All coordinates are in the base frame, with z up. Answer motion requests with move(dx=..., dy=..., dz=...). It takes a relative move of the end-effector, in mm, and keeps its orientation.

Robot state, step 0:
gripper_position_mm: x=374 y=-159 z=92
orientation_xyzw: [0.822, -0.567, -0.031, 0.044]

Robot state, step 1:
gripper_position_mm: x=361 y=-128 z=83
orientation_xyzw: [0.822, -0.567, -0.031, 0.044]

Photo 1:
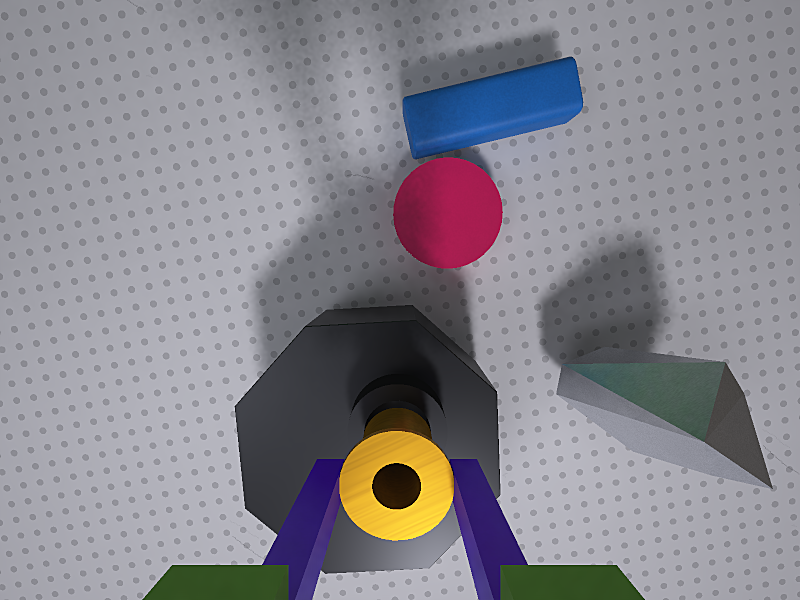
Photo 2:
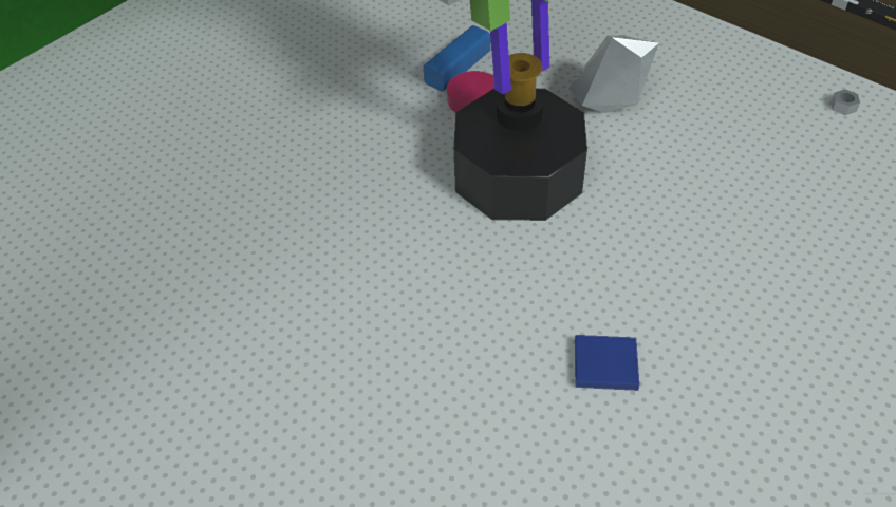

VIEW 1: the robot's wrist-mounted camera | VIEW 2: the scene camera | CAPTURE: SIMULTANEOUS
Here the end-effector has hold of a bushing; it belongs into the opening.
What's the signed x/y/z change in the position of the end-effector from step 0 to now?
x=-13 y=31 z=-9
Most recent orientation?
[0.822, -0.567, -0.031, 0.044]
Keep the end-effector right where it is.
move(dx=0, dy=0, dz=0)
